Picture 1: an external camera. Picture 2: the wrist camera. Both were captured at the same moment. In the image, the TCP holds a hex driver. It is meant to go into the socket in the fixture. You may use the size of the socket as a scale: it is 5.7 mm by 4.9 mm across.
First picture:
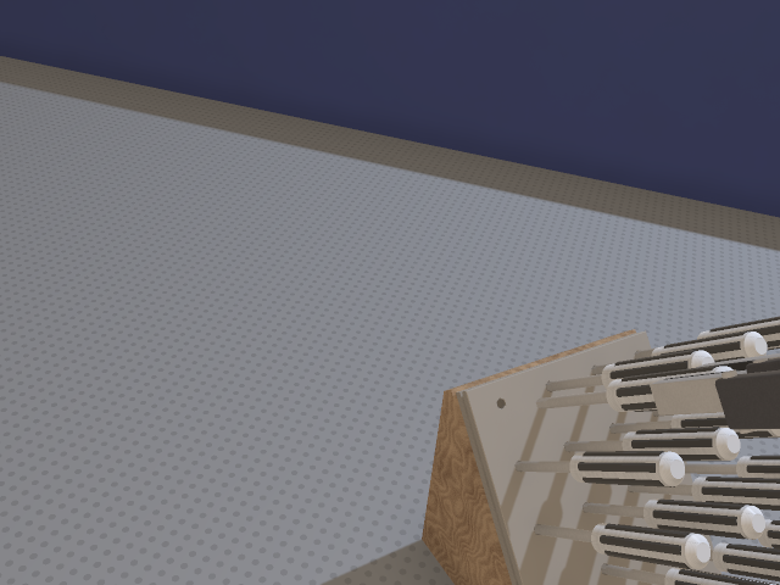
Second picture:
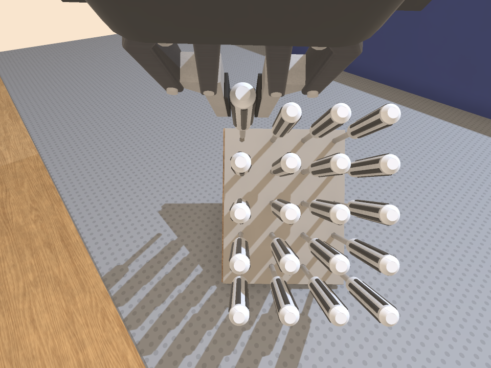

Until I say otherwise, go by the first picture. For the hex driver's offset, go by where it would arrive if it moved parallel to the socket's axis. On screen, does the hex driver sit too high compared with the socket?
No

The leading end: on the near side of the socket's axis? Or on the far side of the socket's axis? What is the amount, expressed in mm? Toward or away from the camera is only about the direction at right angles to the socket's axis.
1 mm to the far side

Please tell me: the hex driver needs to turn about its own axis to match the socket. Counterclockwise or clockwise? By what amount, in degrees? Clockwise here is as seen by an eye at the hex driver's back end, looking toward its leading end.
Can't tell exactly from this view: probably between 15 deg clockwise and 19 deg counterclockwise. I'd look again from closer, or from another side.

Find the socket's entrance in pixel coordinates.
(501, 403)

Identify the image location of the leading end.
(539, 403)

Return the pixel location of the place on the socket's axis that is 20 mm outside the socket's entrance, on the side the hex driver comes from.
(522, 401)

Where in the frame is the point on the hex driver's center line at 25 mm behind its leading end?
(571, 400)

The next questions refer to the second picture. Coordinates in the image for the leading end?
(242, 136)

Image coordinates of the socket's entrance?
(241, 139)

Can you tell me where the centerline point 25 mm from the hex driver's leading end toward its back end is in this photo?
(242, 130)

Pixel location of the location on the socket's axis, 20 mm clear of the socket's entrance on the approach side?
(241, 136)

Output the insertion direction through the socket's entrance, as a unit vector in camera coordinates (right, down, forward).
[-0.01, 0.01, 1.00]

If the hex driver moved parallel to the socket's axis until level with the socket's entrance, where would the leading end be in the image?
(242, 141)

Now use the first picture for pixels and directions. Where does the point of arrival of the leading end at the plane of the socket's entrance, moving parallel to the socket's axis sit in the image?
(503, 407)
